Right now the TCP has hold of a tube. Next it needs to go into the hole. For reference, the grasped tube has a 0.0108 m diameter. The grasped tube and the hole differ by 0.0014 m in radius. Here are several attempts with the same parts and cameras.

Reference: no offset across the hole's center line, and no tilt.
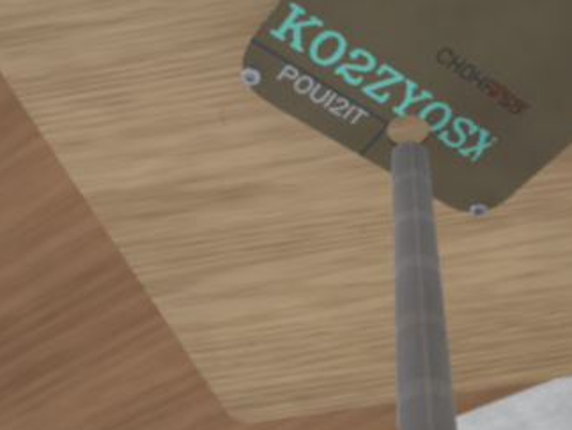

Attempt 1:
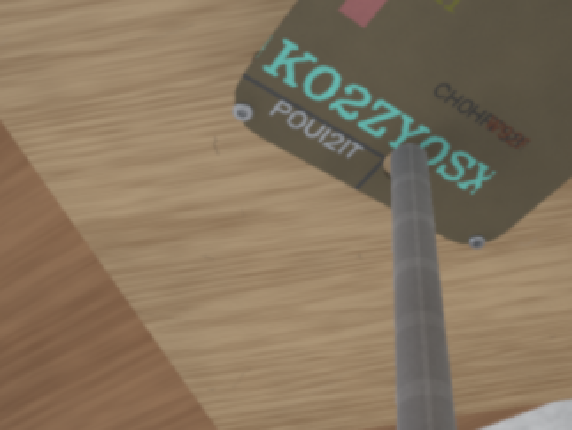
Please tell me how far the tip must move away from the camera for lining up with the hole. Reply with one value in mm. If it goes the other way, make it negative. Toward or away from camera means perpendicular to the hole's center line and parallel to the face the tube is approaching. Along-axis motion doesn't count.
4.8
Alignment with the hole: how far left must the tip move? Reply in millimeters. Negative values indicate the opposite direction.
1.2
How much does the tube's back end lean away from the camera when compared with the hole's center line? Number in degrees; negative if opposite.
-1
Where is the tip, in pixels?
(408, 158)

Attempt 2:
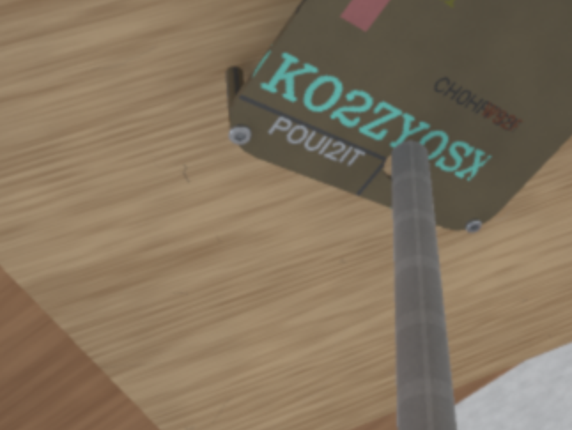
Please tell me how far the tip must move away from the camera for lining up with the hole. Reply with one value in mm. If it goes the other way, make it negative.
4.2
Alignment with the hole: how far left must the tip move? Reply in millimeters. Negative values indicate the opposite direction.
2.2
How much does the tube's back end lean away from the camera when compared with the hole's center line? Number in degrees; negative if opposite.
-6
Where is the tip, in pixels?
(409, 155)

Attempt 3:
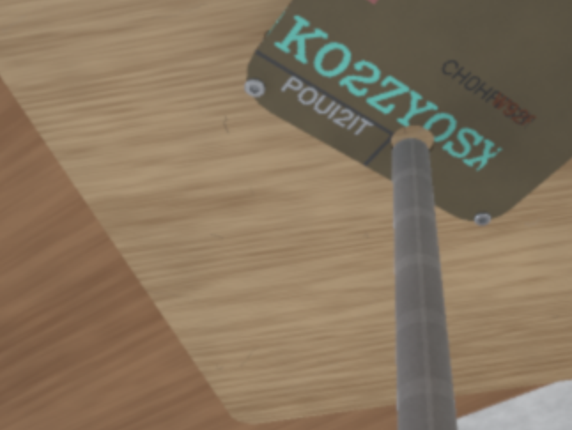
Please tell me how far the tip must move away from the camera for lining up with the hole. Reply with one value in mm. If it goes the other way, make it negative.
3.4
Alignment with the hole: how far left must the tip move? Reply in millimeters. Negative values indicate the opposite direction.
-0.8
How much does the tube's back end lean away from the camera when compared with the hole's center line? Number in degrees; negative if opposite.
0
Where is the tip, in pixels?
(410, 152)

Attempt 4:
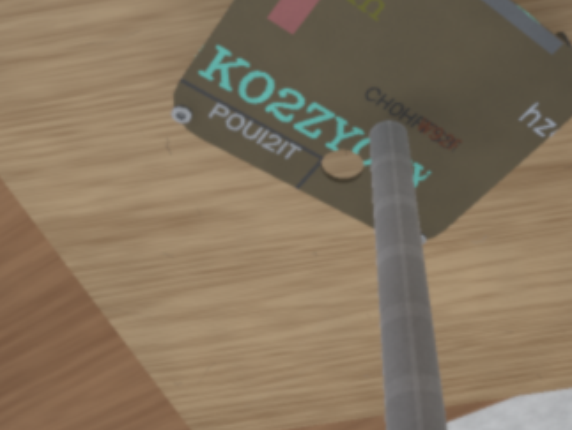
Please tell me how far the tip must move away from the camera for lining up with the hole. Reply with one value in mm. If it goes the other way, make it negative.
19.8
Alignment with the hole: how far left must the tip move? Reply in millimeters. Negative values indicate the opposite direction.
13.2
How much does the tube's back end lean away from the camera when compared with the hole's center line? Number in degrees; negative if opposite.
4
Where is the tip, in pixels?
(388, 135)

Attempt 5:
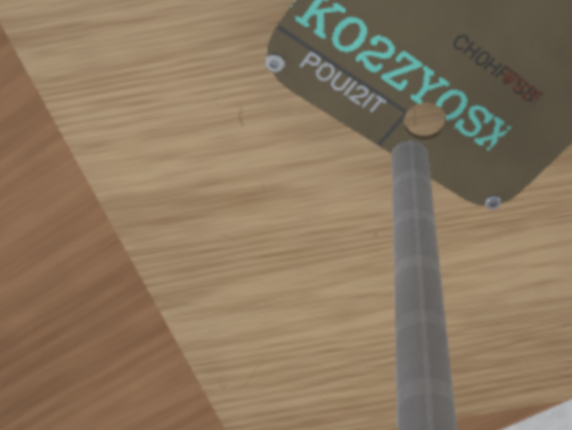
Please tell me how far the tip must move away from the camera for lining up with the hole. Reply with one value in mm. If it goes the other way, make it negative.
-1.0
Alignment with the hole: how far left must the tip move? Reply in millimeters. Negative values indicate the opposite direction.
-6.0
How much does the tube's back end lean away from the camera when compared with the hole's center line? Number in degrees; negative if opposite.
5
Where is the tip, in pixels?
(409, 155)

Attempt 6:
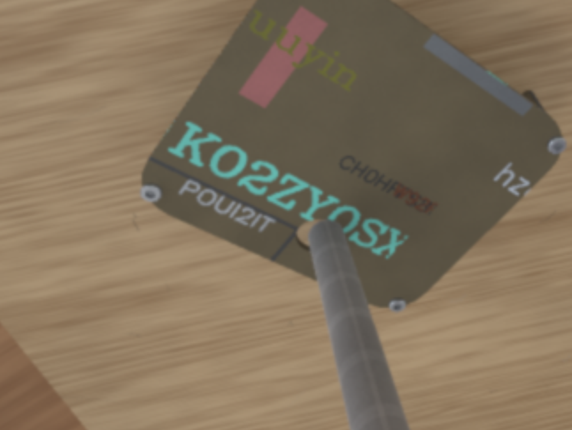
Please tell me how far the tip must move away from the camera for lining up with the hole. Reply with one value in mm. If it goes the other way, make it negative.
1.7
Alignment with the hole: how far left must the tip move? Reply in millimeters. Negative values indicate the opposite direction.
2.2
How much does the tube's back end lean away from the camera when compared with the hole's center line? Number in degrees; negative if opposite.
-11
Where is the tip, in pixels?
(325, 235)

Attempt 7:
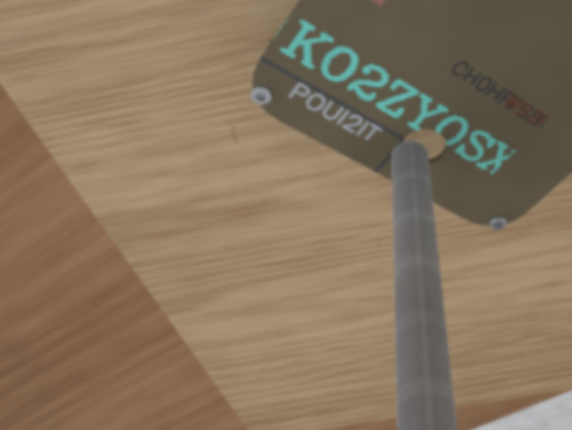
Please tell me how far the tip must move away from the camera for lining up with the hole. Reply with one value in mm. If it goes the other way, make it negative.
0.9
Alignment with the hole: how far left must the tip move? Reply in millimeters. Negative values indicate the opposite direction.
-4.5
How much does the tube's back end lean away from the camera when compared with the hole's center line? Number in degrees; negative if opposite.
0
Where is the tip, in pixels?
(409, 155)
